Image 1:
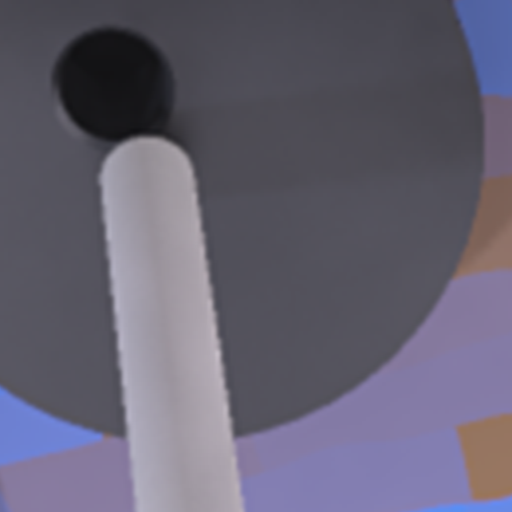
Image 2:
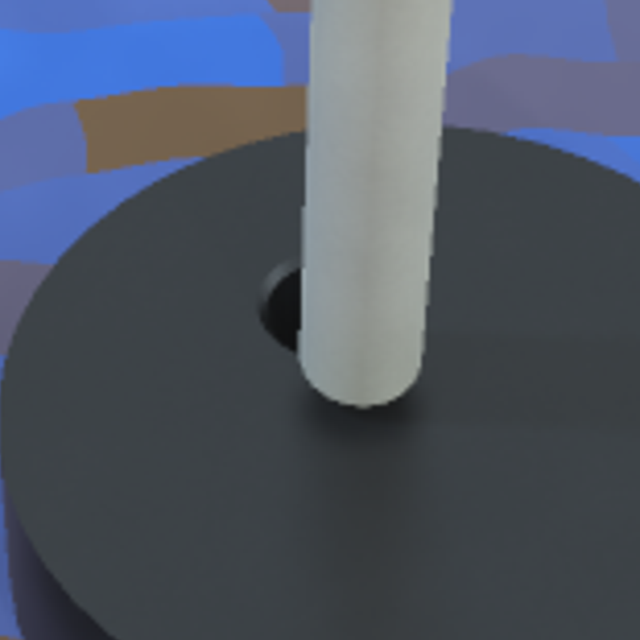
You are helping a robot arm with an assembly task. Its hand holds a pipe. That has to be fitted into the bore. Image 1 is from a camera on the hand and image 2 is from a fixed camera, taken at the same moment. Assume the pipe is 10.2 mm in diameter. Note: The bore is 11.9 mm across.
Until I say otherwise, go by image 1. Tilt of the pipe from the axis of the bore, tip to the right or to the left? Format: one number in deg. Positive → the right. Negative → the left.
-2
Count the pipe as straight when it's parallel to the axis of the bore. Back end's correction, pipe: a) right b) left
b
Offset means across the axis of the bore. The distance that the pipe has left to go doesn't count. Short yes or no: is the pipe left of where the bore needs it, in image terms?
No
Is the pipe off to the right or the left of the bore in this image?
The right
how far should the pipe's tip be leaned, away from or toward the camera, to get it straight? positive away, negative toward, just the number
+9°
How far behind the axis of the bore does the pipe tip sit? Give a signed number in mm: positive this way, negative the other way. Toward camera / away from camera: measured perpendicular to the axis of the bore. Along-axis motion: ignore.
8.5
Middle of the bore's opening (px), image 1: (113, 90)
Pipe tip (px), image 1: (147, 179)
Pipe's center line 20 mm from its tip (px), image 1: (162, 300)
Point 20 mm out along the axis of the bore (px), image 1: (118, 180)
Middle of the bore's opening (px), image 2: (335, 304)
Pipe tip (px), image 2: (360, 354)
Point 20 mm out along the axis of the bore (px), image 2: (337, 135)
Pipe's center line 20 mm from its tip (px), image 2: (369, 214)
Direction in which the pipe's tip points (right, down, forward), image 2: [0.02, 0.64, 0.76]
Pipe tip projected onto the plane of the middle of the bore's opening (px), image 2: (360, 379)
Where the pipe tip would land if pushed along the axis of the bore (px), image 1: (146, 165)
